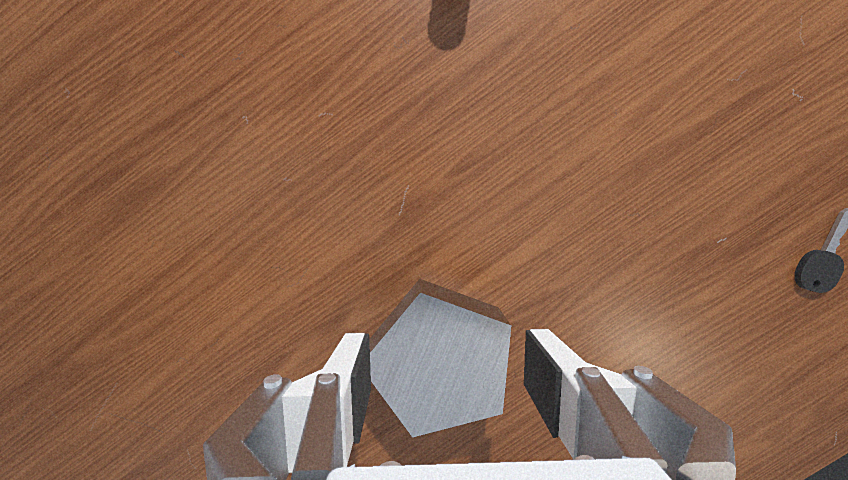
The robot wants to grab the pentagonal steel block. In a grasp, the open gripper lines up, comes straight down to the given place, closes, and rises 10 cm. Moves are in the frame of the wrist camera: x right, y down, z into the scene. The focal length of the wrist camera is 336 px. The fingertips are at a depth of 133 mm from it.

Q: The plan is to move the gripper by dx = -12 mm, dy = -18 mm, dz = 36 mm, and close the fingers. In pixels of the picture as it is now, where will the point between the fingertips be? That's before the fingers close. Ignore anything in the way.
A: (418, 297)

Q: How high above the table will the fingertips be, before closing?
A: 13 mm

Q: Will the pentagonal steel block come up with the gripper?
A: No

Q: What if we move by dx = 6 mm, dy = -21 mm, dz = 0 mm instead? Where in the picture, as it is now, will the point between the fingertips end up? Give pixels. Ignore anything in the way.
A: (463, 306)

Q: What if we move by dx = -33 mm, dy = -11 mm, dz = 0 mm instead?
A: (365, 330)

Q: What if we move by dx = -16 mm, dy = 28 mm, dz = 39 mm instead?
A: (411, 387)
